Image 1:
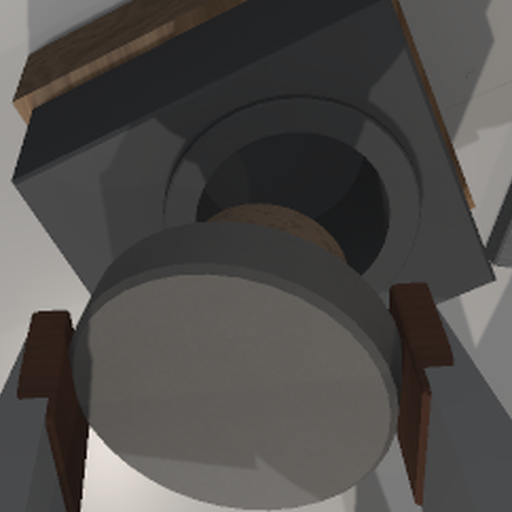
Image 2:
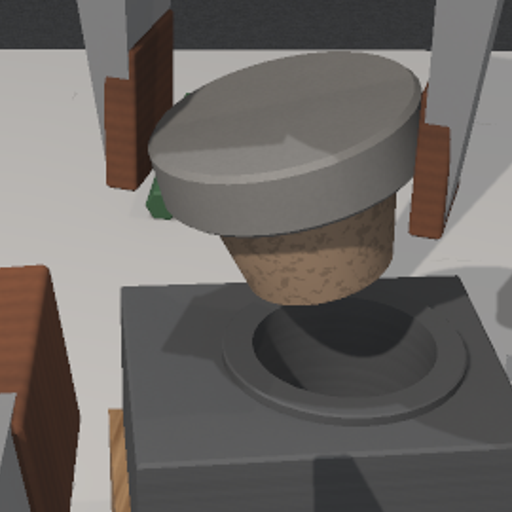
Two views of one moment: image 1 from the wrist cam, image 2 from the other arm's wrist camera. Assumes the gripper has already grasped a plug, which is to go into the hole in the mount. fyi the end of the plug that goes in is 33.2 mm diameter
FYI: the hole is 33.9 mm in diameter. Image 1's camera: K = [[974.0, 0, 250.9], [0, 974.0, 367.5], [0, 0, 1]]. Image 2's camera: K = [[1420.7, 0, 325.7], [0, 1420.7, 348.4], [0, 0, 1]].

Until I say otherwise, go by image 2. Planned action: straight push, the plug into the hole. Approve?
Not yet. Swing the plug's tail end 15° right, pivoting on its leading end. Shift the plug 5.5 mm right and 1.1 mm towards the camera. Then slide it straight in.

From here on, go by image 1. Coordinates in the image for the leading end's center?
(267, 273)

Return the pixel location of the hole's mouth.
(293, 223)

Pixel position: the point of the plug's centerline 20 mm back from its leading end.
(242, 355)

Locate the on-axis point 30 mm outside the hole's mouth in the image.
(311, 322)

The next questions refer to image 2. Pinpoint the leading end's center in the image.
(320, 264)

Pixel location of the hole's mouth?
(345, 344)

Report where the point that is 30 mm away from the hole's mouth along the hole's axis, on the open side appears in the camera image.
(356, 197)

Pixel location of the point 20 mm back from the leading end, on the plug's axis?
(295, 164)

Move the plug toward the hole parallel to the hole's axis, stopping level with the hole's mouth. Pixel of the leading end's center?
(315, 338)

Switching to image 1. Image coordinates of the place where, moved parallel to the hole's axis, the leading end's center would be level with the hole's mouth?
(260, 225)

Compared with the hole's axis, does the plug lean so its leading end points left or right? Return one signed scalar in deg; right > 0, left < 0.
15

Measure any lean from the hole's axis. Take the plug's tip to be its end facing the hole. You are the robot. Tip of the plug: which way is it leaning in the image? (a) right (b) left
a
